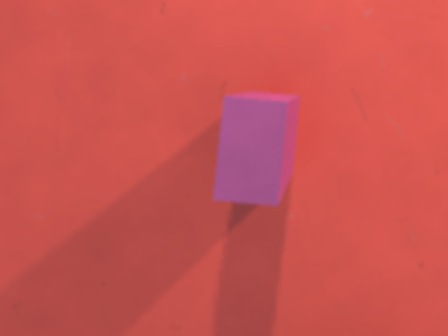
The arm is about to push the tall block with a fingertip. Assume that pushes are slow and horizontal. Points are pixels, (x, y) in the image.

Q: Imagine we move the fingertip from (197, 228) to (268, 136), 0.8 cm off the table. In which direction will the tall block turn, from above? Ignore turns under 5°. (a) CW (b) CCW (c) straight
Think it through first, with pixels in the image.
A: In the image, it goes mostly up.
The center of mass is at (263, 139). Projected to the push's height, it's at (271, 132).
The push's line passes through the center of mass.
Pushing up, through the center of mass, slides it with almost no turn.
Answer: c
